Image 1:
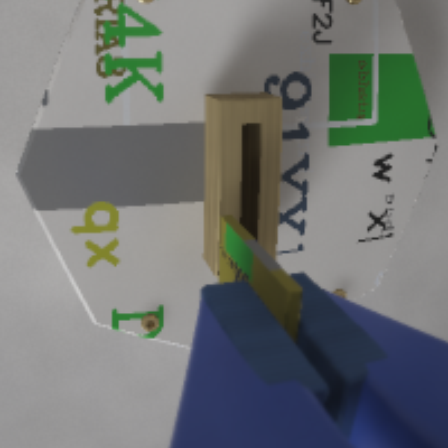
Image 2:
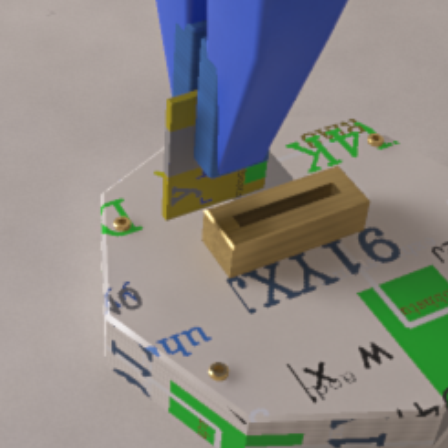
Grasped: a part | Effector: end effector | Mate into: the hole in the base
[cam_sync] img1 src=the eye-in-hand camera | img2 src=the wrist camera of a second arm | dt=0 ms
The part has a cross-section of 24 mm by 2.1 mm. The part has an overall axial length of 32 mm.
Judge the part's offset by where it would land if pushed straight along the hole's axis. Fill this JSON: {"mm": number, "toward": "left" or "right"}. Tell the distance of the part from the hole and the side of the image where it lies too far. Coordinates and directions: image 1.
{"mm": 5, "toward": "left"}
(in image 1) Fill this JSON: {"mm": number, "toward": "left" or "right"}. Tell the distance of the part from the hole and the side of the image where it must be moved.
{"mm": 5, "toward": "right"}
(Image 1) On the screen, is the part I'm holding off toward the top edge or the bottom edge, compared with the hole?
bottom
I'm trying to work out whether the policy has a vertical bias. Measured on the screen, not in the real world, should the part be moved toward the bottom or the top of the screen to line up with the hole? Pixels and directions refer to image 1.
Top
